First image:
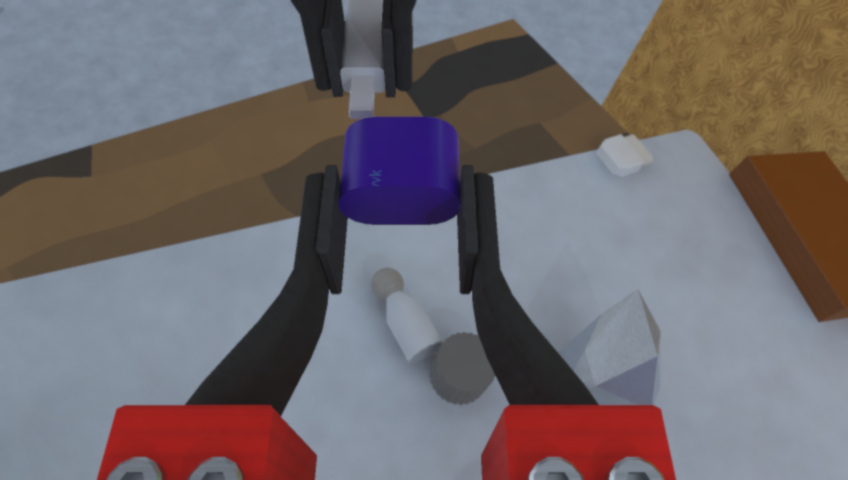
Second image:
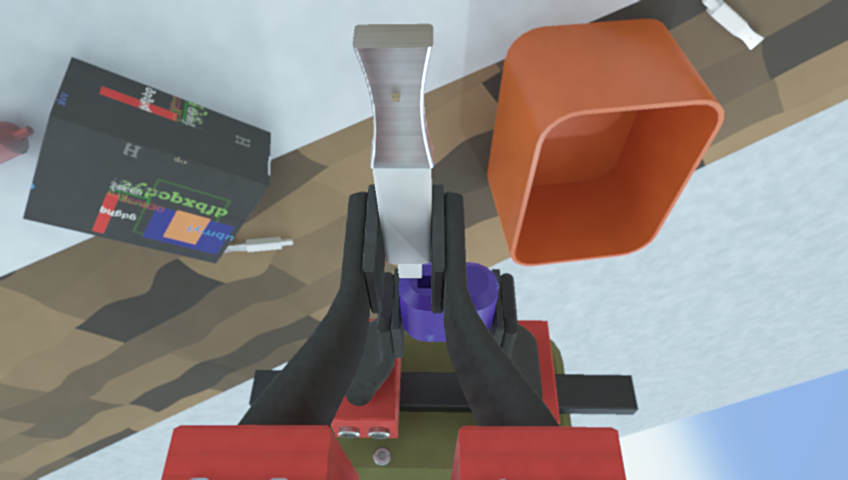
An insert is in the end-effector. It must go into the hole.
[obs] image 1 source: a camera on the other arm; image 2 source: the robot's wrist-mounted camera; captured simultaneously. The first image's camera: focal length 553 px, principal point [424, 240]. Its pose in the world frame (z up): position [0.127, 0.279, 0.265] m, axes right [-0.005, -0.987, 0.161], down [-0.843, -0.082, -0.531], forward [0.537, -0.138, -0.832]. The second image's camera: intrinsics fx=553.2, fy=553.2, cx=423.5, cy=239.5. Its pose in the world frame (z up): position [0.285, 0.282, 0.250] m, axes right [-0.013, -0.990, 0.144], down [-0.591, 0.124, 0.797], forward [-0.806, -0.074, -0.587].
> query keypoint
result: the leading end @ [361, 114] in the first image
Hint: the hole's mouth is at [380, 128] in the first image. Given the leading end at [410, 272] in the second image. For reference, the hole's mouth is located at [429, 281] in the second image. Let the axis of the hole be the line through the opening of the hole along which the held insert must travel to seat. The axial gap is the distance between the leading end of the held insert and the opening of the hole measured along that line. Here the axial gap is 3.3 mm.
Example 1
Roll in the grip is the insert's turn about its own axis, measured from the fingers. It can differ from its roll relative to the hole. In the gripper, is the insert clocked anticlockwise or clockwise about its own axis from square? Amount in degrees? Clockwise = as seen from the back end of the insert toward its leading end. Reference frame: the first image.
0 degrees
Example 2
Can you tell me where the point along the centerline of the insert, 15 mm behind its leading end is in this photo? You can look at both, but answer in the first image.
[364, 55]
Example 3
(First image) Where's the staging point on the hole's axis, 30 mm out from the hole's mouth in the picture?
[386, 15]
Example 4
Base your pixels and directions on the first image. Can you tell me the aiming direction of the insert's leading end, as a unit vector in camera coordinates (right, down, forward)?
[0.01, 0.87, -0.50]
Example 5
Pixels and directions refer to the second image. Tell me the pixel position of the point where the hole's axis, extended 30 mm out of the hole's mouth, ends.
[429, 178]
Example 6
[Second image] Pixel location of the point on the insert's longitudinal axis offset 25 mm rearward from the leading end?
[404, 187]
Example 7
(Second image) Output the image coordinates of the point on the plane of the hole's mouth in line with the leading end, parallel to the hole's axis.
[411, 281]
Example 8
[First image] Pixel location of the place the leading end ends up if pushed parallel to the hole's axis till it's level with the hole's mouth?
[359, 128]
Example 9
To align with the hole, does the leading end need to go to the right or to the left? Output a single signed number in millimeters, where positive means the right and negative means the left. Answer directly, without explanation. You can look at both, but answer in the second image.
+3.5
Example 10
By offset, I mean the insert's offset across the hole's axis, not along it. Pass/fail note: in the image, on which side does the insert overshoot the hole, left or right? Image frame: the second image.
Left
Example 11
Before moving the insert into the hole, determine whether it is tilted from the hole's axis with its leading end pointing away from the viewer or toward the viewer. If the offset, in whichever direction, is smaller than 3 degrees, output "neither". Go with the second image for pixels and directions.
neither
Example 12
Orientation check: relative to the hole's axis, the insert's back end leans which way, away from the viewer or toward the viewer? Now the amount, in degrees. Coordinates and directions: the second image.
1 degree toward
